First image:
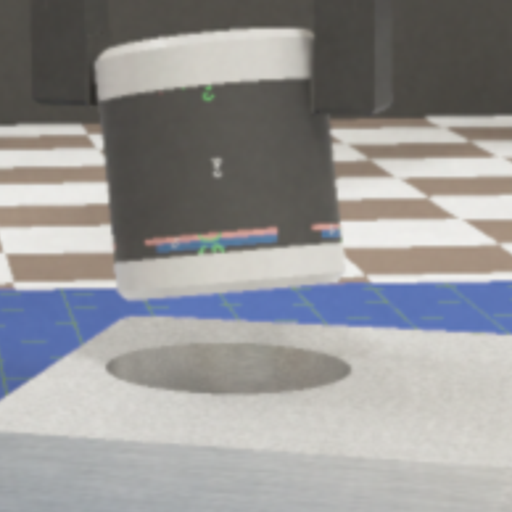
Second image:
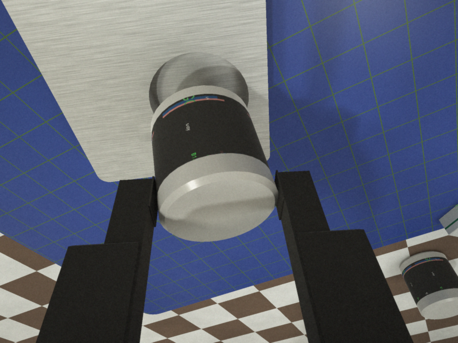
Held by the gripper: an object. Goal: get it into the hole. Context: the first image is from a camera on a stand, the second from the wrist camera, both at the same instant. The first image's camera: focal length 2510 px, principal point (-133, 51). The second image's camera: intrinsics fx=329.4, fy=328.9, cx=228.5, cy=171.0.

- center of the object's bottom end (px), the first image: (231, 291)
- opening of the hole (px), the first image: (227, 367)
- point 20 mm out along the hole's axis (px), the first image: (227, 271)
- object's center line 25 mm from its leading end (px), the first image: (219, 171)
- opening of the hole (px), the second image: (199, 100)
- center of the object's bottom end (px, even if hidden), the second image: (200, 123)
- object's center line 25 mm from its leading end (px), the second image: (209, 162)
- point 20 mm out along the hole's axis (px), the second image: (199, 123)
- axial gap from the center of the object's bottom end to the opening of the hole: 15 mm
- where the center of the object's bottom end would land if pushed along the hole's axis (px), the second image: (200, 106)
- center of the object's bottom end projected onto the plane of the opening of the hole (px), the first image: (232, 363)
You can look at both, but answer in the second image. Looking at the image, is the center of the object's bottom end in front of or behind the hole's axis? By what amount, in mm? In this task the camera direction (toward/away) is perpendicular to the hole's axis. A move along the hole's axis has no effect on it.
4 mm behind
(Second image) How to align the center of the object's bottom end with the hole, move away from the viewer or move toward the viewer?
toward
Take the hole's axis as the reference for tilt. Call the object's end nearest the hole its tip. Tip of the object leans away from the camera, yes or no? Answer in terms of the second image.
No
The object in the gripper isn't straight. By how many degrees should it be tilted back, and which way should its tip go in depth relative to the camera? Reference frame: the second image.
7°, tip away from the camera
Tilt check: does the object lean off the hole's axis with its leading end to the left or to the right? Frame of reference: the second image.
left
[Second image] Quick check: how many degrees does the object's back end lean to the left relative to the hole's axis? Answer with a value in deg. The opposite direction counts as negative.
-9
